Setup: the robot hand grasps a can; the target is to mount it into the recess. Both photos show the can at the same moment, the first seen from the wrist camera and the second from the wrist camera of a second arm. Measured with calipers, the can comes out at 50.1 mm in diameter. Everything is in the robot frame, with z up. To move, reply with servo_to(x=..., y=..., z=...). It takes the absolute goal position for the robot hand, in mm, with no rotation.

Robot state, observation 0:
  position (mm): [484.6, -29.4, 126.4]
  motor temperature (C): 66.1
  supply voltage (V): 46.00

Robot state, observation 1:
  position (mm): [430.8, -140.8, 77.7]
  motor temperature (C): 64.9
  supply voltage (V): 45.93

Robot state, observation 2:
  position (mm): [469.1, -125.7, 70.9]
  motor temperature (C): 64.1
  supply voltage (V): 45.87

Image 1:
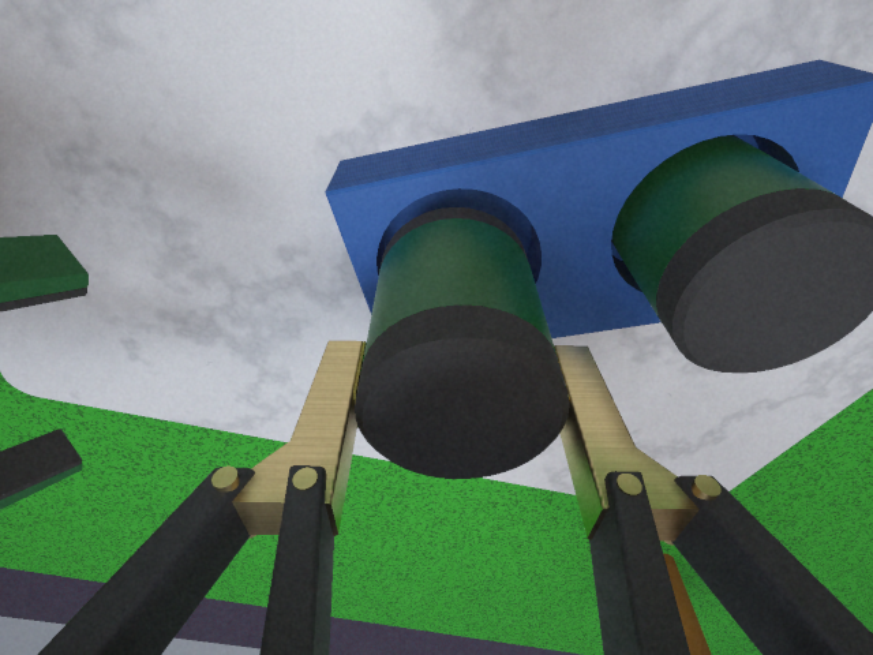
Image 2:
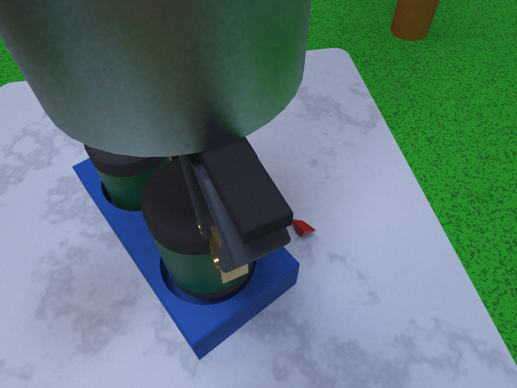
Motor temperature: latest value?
64.1 C

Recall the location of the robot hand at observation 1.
[430.8, -140.8, 77.7]

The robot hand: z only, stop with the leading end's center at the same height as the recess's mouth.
servo_to(x=469.1, y=-125.7, z=69.6)
